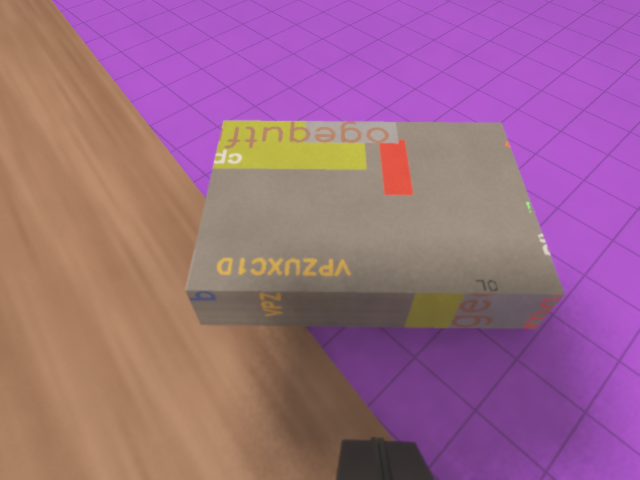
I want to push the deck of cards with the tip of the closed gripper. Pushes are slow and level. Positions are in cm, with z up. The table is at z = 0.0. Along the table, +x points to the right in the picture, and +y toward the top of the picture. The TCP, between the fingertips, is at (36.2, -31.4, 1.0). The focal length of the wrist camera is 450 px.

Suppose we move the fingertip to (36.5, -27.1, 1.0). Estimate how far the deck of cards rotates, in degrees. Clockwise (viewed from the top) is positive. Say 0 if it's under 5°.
0

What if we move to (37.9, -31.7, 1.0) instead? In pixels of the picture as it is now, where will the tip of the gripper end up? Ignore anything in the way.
(468, 473)

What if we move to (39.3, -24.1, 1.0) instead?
(465, 178)

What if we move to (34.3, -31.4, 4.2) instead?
(248, 399)

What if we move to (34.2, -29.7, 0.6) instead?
(274, 376)
